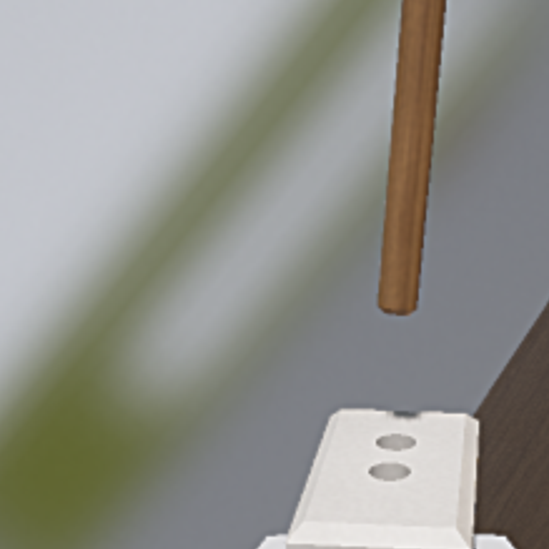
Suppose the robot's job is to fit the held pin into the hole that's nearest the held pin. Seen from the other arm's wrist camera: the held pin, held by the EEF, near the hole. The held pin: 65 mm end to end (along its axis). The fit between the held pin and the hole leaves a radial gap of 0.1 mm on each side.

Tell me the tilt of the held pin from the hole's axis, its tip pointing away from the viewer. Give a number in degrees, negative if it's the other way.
-10

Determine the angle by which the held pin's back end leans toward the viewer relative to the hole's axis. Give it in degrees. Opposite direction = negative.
-10

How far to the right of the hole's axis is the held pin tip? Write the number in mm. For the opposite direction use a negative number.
0.0

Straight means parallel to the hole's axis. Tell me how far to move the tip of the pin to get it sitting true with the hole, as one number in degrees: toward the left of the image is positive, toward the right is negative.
-5°

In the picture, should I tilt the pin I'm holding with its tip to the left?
No
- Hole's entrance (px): [396, 442]
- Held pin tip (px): [396, 313]
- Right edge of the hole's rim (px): [416, 442]
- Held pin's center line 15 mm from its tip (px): [409, 171]
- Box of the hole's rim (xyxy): [375, 434, 416, 450]
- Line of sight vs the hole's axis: 66 degrees
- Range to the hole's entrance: 12.9 cm
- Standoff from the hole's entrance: 15.9 mm
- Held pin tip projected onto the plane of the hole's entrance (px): [396, 442]
